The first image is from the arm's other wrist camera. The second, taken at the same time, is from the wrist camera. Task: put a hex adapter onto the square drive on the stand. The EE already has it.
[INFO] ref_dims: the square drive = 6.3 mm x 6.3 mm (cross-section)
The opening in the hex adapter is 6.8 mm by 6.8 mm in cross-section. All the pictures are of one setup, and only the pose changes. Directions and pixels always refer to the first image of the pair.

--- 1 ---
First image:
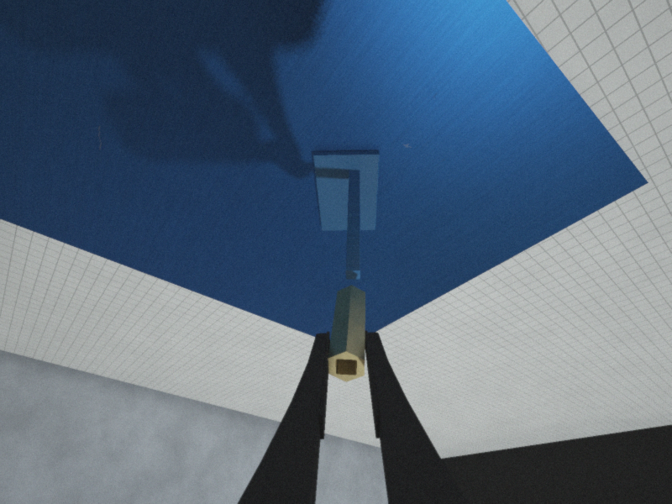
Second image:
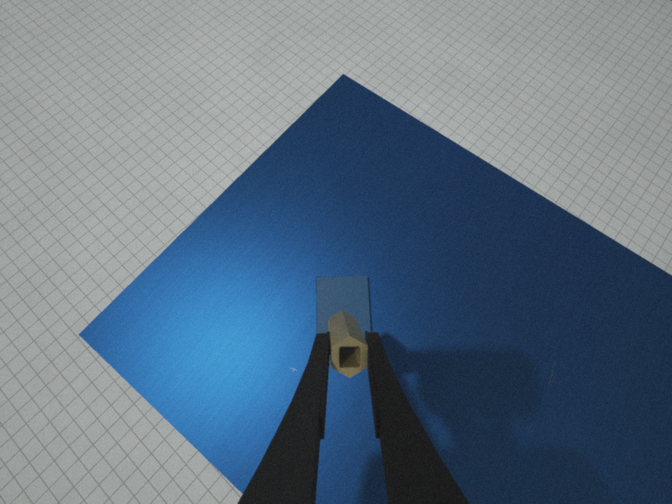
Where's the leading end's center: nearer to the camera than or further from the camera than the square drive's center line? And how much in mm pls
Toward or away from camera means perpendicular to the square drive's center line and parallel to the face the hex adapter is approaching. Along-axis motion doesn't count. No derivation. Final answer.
3.0 mm further

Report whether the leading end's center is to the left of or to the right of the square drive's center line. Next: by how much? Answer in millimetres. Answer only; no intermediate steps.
0.6 mm left

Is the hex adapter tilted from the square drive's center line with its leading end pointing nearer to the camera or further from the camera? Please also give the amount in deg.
21° further

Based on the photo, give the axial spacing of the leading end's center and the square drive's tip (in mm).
10.0

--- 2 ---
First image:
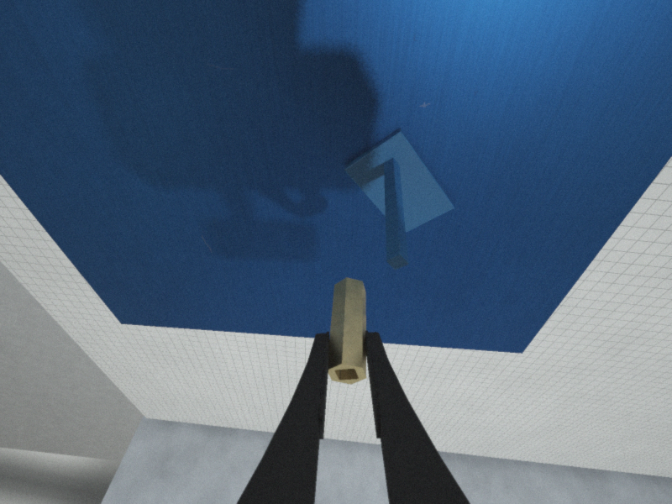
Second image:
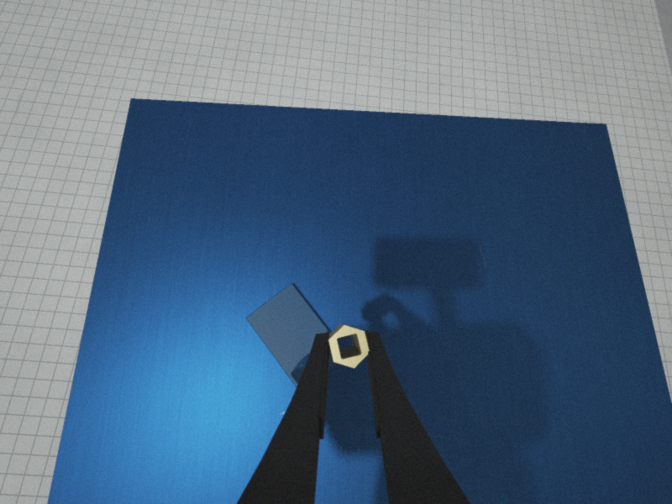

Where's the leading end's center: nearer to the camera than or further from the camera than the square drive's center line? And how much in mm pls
13.4 mm further

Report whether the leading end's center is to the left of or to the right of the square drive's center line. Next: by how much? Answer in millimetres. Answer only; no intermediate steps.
18.5 mm left

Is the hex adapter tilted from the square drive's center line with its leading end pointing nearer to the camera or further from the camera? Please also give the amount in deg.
3° further

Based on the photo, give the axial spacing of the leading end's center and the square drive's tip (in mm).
2.2

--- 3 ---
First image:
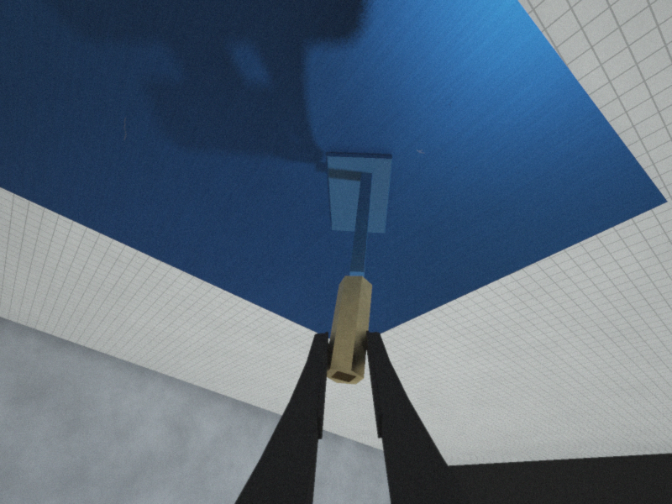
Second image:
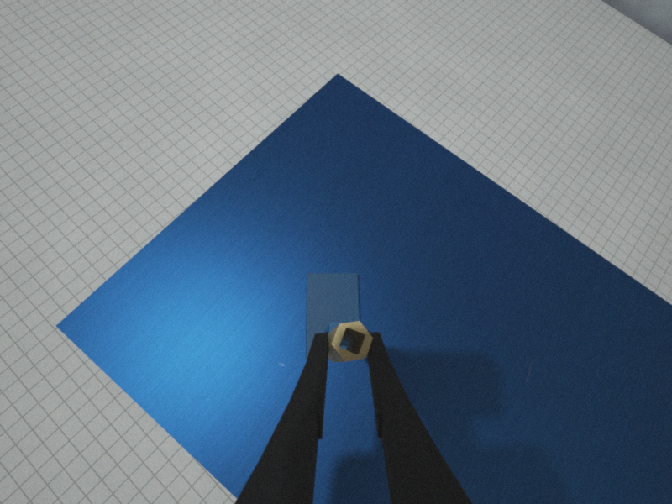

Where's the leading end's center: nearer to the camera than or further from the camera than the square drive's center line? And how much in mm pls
8.2 mm nearer

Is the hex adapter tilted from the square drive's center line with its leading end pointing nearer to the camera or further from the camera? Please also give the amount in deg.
0°

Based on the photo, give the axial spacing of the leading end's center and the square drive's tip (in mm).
10.4

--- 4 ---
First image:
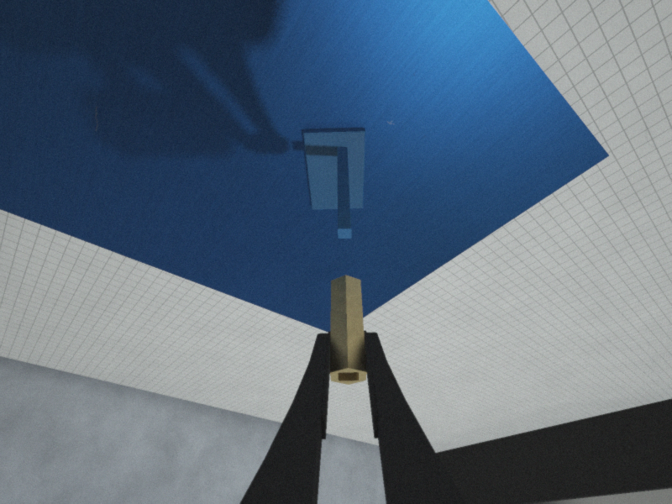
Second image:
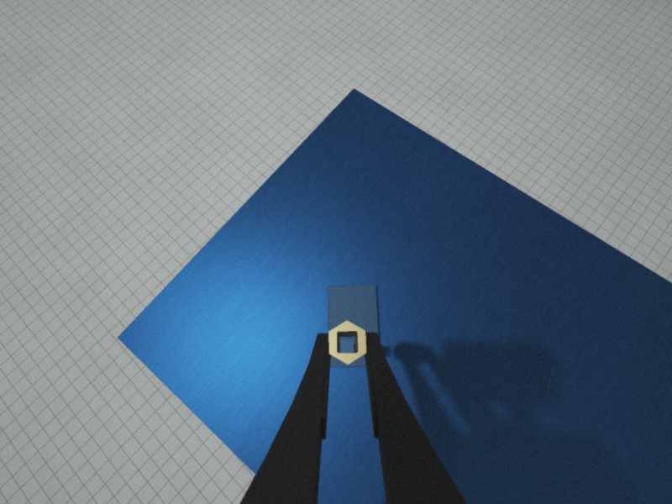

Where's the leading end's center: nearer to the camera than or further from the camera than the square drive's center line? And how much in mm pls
0.0 mm

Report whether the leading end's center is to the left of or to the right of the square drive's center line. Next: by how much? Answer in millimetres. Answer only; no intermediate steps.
0.0 mm

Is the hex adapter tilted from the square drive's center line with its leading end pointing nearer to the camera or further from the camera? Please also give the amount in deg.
0°

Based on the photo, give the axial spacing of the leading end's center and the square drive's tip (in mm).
29.8
